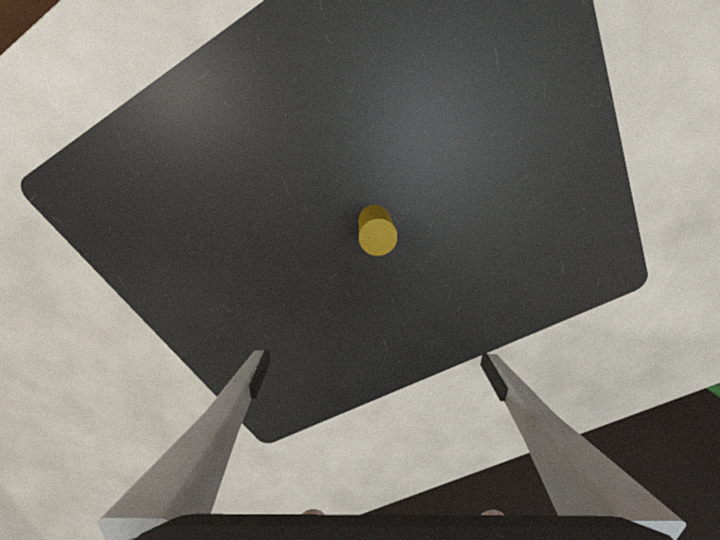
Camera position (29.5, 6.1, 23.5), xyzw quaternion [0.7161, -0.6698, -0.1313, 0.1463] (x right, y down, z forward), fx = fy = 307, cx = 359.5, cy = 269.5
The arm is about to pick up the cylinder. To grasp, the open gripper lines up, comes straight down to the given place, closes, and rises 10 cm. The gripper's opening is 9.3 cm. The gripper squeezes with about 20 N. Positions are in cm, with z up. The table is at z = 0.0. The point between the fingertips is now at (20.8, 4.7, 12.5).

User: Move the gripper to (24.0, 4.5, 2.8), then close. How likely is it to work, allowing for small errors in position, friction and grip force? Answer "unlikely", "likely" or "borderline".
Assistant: likely

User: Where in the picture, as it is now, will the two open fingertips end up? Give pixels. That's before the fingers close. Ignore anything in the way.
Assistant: (307, 228) and (441, 231)

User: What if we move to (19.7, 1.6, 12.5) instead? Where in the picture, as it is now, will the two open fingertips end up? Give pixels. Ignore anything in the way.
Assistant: (338, 378) and (540, 380)

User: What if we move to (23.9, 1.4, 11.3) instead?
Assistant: (348, 284) and (558, 288)
